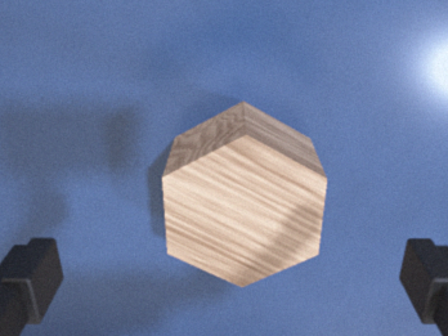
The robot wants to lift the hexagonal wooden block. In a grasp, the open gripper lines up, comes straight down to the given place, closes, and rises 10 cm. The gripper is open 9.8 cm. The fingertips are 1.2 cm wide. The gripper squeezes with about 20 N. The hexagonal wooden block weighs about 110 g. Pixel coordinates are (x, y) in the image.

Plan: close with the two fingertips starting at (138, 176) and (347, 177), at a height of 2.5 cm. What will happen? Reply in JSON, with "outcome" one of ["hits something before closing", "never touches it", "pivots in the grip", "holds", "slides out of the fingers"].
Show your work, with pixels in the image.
Way in: clear.
The fingers overlap it by 1.6 cm from their tips.
Width at the pads: 6.9 cm
Once gripped, the pads press on it head-on.
Weight: about 110 g
Center of mass: (242, 192), 1.2 cm horizontally from the middle of where it's gripped
The pads can hold that.
Answer: {"outcome": "holds"}
